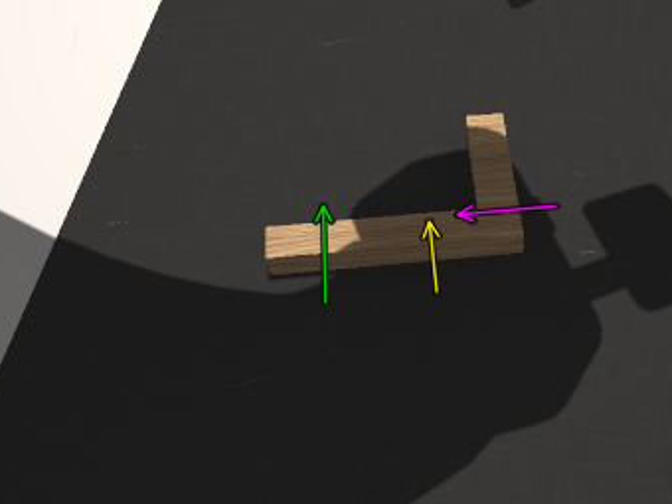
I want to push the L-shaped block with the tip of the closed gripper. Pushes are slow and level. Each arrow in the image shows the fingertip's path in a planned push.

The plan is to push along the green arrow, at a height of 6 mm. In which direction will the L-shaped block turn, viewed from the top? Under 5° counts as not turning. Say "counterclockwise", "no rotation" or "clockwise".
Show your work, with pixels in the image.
The push goes from (325, 303) to (323, 206).
In the image, it goes mostly up.
The center of mass is at (430, 213).
The push's line passes left of the center of mass.
Pushing up, left of the center of mass, turns it clockwise.
Answer: clockwise
